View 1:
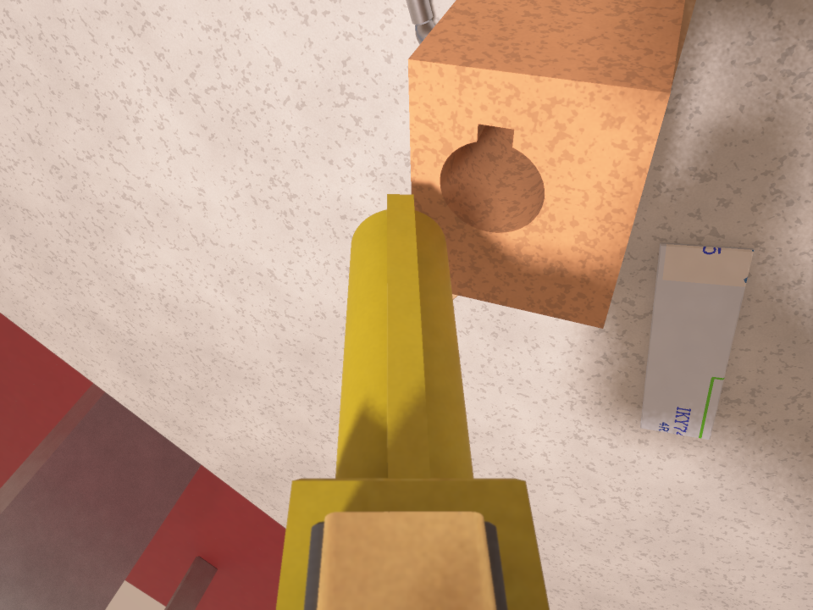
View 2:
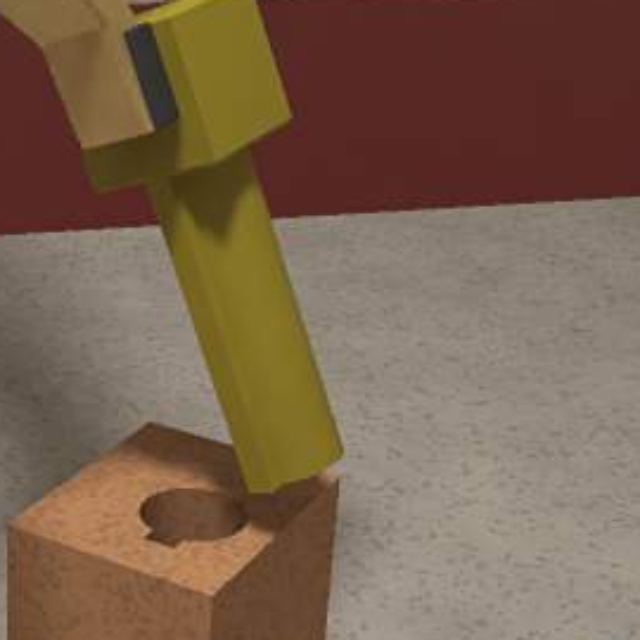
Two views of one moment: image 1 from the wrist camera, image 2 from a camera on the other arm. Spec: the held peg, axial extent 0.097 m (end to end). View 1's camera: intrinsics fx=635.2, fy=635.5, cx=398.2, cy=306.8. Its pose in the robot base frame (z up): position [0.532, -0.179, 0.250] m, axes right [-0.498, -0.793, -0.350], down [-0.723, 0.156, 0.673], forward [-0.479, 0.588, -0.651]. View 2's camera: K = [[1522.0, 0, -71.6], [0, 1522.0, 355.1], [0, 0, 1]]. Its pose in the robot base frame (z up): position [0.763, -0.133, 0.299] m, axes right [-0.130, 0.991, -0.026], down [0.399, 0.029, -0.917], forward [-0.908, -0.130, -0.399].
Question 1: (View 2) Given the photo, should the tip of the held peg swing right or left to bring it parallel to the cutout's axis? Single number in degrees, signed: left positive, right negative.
21

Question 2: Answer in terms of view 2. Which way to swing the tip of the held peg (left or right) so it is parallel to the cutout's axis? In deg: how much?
21 deg left

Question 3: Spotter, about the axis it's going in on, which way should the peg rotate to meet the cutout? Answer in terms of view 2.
Counterclockwise

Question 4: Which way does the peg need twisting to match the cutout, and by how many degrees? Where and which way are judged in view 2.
Counterclockwise, 3°

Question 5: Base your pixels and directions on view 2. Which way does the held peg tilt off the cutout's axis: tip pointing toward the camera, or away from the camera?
toward

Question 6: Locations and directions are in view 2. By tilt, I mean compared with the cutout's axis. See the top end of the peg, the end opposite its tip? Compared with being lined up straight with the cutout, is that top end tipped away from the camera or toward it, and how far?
Away from the camera, 7 degrees.
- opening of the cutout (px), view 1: (490, 189)
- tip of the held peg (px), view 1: (398, 248)
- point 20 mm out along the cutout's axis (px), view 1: (464, 246)
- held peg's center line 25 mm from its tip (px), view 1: (400, 326)
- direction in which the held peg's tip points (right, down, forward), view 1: [-0.01, -0.67, 0.74]
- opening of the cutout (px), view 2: (193, 514)
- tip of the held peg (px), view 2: (293, 463)
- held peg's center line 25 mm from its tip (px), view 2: (257, 353)
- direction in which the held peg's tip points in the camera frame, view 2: [0.34, 0.92, 0.20]
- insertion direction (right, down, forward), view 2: [0.03, 0.92, 0.40]
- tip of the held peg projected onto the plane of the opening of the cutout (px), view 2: (289, 515)
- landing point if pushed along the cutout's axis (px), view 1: (417, 215)
